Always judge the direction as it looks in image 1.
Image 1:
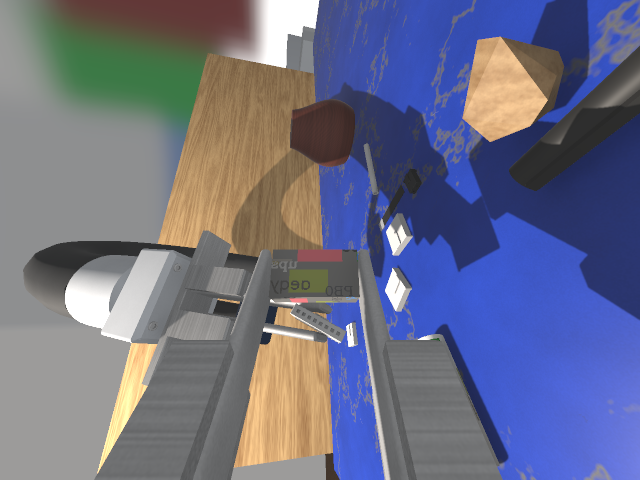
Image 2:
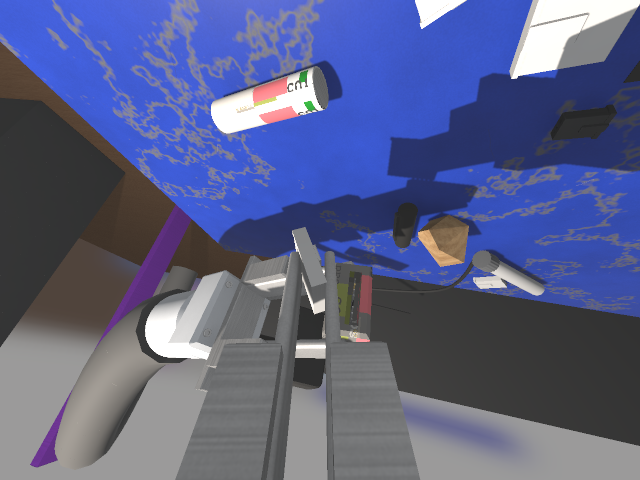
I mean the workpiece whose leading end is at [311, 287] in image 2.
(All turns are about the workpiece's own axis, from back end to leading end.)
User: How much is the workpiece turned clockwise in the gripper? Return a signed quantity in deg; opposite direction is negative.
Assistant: 19
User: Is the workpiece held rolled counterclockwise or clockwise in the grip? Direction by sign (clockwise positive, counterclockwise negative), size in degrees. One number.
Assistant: 19
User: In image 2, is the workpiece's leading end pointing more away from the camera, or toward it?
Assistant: Away
